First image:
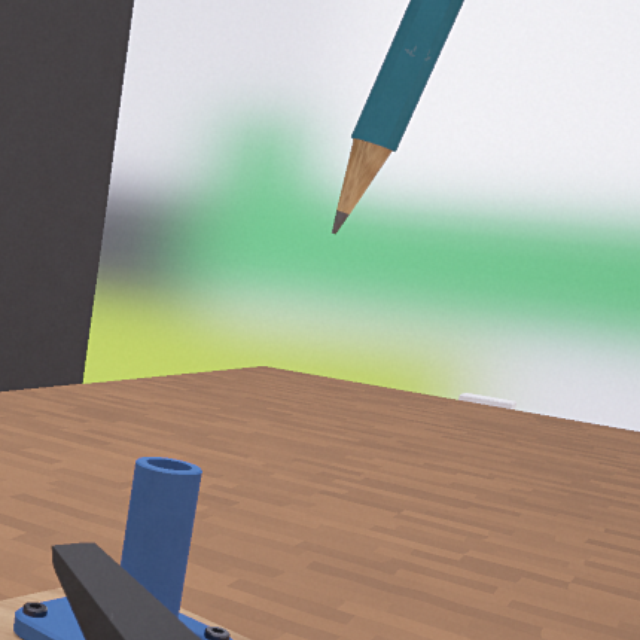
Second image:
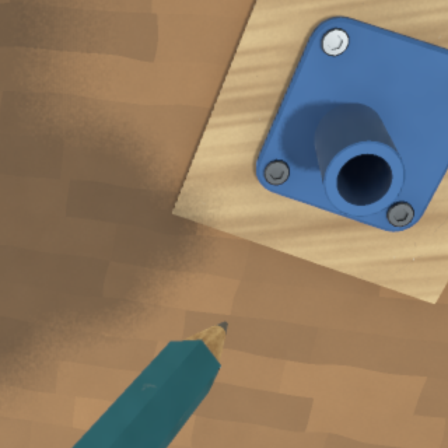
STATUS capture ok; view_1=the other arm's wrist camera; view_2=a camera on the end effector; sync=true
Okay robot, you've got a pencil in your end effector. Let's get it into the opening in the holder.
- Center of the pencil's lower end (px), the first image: (333, 233)
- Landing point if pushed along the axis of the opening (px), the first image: (288, 481)
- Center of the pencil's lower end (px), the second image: (225, 324)
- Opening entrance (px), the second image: (364, 180)
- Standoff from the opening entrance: 58.6 mm
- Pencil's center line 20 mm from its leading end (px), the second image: (190, 365)

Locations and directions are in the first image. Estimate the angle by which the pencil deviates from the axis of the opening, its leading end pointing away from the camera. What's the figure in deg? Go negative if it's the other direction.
4.9

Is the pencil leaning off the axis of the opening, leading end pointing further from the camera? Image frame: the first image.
Yes
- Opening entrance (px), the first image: (169, 464)
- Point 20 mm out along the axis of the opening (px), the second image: (373, 205)

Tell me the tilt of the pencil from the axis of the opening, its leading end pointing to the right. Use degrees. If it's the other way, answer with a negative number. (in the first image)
-13.3

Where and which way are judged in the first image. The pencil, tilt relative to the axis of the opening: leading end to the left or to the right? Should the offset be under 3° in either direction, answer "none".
Left

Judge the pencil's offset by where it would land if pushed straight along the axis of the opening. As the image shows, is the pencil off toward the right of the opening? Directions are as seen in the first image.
Yes

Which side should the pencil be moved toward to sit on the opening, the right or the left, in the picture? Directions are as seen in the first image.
left
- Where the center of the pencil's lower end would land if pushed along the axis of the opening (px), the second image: (231, 226)
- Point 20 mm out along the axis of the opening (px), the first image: (181, 383)
